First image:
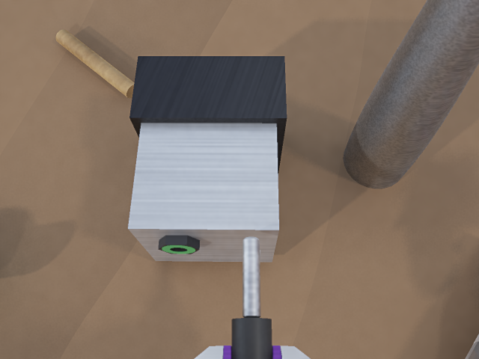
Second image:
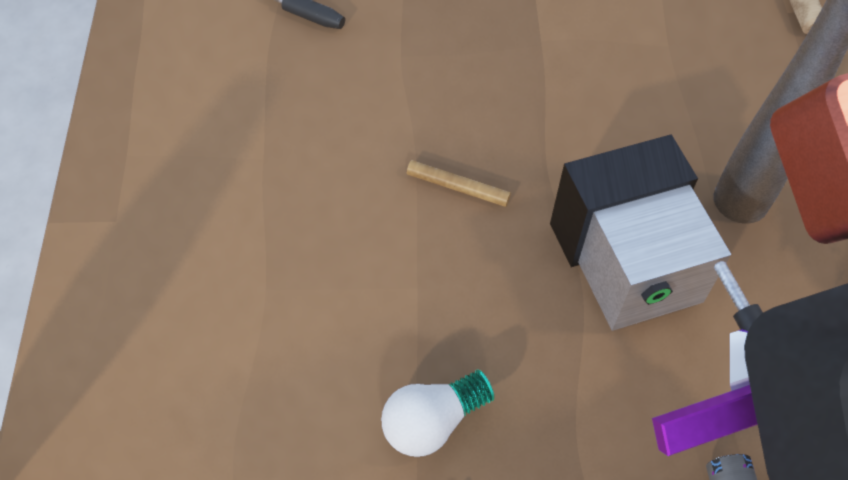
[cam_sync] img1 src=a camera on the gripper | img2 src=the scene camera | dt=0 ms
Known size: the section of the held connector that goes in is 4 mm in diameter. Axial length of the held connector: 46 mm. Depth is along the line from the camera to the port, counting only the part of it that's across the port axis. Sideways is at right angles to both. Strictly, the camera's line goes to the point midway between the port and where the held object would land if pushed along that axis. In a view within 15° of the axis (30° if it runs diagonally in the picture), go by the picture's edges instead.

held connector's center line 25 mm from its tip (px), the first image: (251, 354)
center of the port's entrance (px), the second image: (658, 296)
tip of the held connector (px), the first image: (251, 238)
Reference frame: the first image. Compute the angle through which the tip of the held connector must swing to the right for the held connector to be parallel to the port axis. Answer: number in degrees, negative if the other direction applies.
+1
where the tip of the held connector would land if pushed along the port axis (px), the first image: (251, 237)
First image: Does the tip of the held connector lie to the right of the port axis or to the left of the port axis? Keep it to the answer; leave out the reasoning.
right
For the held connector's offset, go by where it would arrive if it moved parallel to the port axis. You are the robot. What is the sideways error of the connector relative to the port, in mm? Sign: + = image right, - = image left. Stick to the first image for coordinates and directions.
+17.6 mm
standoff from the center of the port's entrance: 0.2 mm
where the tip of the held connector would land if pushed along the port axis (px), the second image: (718, 263)
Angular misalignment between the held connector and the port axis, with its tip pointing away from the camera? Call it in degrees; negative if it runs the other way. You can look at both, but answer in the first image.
-2
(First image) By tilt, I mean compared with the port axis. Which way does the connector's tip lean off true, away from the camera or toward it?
Toward
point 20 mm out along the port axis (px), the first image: (172, 331)
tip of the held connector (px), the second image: (718, 263)
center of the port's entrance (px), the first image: (178, 249)
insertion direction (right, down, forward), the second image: [-0.32, -0.81, 0.49]
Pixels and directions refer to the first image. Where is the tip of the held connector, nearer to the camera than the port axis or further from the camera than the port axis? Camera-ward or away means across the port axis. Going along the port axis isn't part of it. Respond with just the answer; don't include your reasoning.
nearer
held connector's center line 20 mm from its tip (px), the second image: (748, 316)
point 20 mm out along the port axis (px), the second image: (686, 348)
